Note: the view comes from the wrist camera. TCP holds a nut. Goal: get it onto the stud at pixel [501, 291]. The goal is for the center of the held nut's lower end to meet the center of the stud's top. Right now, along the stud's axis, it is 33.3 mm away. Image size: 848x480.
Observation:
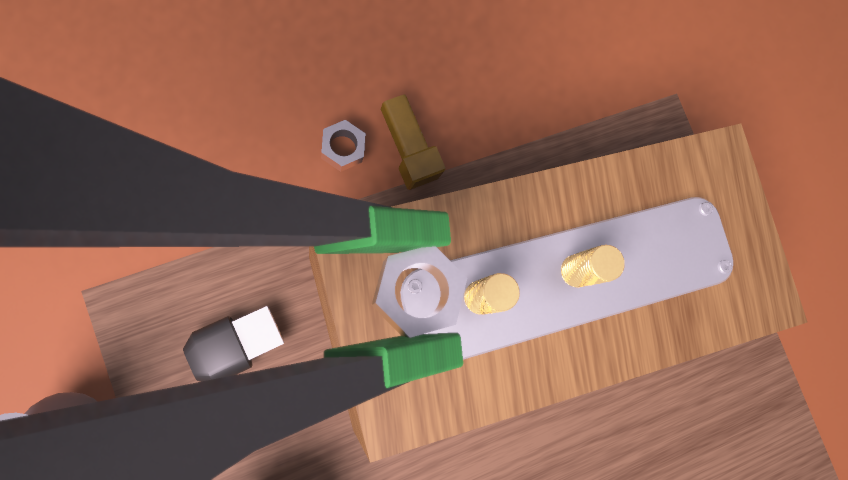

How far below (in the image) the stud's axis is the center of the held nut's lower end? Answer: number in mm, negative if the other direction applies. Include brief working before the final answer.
Leading end at [415, 293], stud at [501, 291]
Gap along the axis ≈ 33.3 mm
Pushed straight on, it lands at [396, 301]
Its miss has a component of 11.3 px down in the image
Scale that way ≈ 3.35 px/mm
Offset = 11.3 / 3.35 = 3.4 mm
=> 3.4
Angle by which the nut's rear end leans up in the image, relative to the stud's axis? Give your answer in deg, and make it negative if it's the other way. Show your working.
Leading end at [415, 293]
10 mm back along its center line: [422, 290]
If it were straight, that would be at [422, 290]
The difference has a component of 0.0 px down in the image
At about 4.35 px/mm, that's 0.0 / 4.35 = 0.0 mm
Its rear end leans asin(0.0 / 10) = 0° that way
=> 0
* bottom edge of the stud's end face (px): [502, 310]
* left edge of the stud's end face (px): [483, 291]
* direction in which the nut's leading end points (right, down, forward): [-0.17, 0.15, 0.97]
